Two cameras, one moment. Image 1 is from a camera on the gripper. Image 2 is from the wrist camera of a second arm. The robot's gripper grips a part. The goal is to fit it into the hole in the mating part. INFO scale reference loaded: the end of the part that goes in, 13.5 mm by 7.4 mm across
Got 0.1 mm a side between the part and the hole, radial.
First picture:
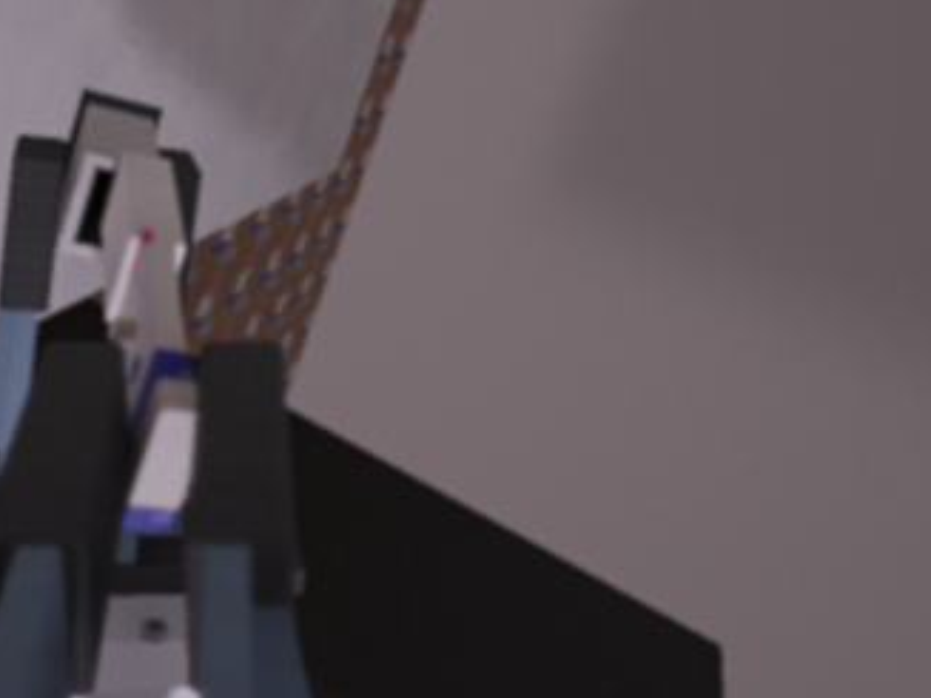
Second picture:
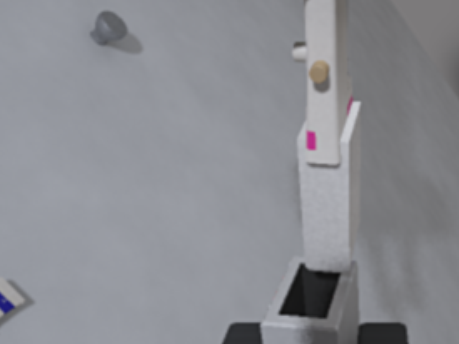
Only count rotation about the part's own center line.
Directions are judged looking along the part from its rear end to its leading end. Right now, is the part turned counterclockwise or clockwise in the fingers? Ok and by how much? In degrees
17 deg clockwise

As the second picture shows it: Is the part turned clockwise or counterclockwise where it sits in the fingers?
Clockwise

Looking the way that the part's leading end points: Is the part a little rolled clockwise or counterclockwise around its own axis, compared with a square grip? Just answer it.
Clockwise
